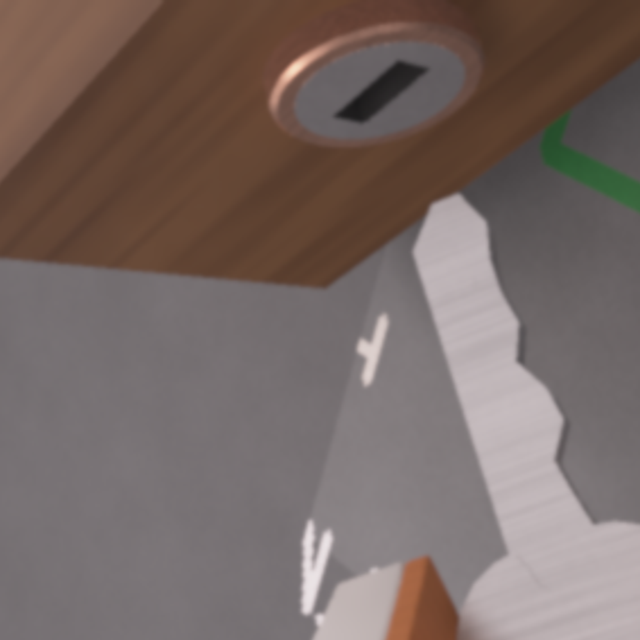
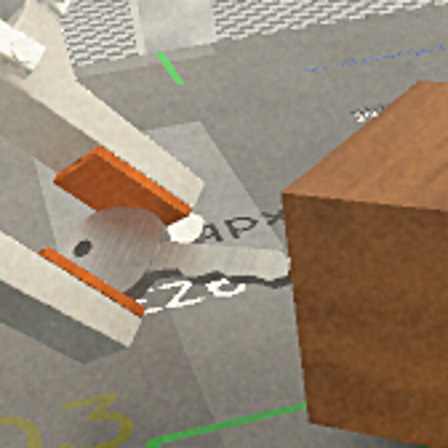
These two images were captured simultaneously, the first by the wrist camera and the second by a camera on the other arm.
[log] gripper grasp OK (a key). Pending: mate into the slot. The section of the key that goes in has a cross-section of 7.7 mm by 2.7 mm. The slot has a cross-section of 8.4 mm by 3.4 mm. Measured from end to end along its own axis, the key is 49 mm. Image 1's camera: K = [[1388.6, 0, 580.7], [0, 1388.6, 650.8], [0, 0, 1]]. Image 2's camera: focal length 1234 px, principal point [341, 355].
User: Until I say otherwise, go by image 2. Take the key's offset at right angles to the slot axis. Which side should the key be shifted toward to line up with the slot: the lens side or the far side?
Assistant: the lens side
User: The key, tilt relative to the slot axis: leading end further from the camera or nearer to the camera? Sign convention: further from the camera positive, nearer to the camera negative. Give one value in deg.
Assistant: -1.3
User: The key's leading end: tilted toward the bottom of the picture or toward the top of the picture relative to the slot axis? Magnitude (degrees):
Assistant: 2.1° up
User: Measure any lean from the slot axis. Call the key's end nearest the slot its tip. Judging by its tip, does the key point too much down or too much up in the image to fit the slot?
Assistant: up
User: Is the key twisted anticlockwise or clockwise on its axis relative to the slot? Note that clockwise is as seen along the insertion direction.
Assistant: Clockwise
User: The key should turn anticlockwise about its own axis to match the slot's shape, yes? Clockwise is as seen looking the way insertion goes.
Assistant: Yes
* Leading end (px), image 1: [450, 204]
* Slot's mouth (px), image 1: [380, 92]
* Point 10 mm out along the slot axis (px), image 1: [414, 212]
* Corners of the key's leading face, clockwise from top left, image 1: [432, 204], [458, 193], [467, 204], [442, 214]
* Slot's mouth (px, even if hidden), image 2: [328, 255]
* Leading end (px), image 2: [291, 274]
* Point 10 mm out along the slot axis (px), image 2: [277, 248]
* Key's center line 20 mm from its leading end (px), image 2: [196, 265]
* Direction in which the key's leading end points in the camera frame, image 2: [0.89, 0.12, -0.44]
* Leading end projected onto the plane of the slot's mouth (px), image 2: [333, 280]
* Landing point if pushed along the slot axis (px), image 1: [422, 109]
